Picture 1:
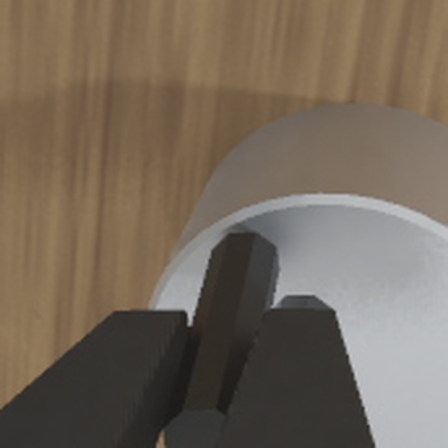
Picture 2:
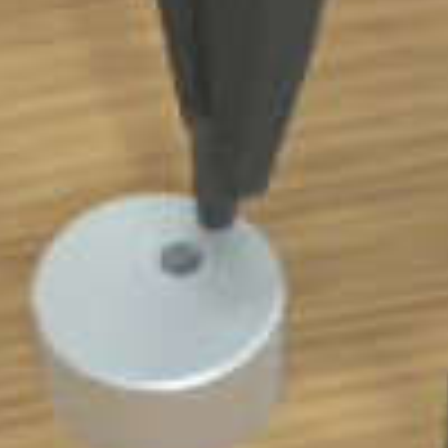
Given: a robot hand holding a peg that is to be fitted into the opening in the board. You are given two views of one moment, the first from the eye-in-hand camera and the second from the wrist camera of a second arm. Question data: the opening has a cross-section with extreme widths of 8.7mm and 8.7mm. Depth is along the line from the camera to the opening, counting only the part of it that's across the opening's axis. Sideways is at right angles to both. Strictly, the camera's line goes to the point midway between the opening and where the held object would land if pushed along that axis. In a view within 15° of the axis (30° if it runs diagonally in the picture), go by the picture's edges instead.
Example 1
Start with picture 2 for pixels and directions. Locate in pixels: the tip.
[216, 215]

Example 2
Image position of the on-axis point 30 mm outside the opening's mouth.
[174, 155]

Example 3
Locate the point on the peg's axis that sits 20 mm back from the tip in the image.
[213, 153]

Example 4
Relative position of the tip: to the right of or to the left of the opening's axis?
right

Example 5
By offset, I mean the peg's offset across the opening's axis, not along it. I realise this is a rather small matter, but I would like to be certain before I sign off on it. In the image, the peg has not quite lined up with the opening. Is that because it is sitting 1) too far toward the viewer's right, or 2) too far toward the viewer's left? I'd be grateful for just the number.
1

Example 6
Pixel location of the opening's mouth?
[180, 259]

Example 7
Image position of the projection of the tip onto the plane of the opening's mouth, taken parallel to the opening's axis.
[216, 222]

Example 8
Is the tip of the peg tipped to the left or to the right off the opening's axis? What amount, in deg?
1 deg right

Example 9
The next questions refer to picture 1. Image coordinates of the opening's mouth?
[303, 323]

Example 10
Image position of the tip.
[246, 259]

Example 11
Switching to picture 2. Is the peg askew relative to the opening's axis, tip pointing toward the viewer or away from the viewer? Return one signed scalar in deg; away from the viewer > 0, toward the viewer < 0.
+5

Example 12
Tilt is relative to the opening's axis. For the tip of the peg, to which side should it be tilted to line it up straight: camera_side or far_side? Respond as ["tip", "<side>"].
["tip", "camera_side"]

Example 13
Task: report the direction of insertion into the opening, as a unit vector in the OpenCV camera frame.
[0.00, 0.57, 0.82]

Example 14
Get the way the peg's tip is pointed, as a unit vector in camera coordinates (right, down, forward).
[0.02, 0.50, 0.86]

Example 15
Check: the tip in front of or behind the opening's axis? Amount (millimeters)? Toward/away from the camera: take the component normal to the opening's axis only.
9.6 mm behind

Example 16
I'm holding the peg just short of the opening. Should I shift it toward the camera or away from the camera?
I should shift it toward the camera.

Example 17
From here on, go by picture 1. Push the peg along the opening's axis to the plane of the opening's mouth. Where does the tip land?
[249, 251]

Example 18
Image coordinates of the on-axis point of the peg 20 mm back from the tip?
[223, 355]

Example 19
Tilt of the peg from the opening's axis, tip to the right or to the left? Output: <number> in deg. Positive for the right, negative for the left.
-5

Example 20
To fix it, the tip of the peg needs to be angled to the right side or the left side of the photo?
It needs to be angled to the right side.
